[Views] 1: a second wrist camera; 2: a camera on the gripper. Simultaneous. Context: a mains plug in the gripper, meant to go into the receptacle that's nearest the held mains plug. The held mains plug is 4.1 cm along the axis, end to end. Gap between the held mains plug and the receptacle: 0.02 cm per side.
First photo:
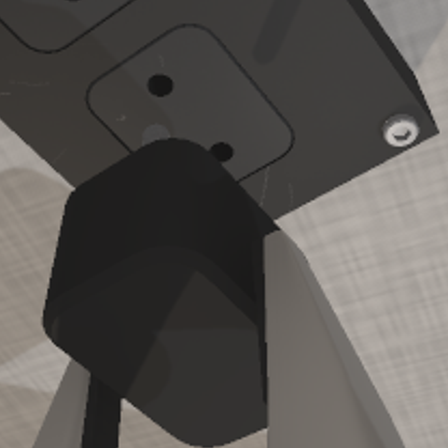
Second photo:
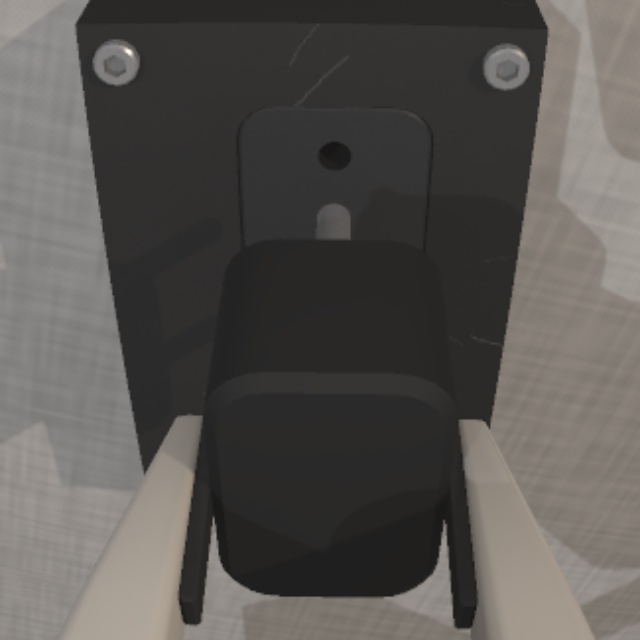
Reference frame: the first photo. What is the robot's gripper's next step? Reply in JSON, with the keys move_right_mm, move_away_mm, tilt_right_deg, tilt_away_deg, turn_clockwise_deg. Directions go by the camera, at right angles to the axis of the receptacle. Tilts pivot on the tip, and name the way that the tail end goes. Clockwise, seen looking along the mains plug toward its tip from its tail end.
{"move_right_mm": 0.0, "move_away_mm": 0.1, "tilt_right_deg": 0, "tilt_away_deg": 0, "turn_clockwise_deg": 0}
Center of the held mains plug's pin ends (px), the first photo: [191, 169]
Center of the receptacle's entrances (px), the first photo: [191, 120]
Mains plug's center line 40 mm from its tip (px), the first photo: [189, 359]
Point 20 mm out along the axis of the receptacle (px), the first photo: [191, 188]
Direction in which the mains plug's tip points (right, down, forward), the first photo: [0.01, -0.58, 0.81]
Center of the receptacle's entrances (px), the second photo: [333, 210]
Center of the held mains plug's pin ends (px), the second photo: [332, 272]
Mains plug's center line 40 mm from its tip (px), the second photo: [329, 501]
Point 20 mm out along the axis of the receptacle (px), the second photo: [332, 295]
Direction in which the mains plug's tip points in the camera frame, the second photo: [0.01, -0.58, 0.81]
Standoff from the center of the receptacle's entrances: 15 mm
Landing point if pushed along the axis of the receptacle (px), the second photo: [333, 211]
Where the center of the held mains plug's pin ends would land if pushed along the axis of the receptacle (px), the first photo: [191, 119]

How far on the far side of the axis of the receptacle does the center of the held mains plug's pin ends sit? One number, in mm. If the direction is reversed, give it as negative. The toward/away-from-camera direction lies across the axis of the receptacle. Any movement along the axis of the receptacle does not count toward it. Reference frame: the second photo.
0
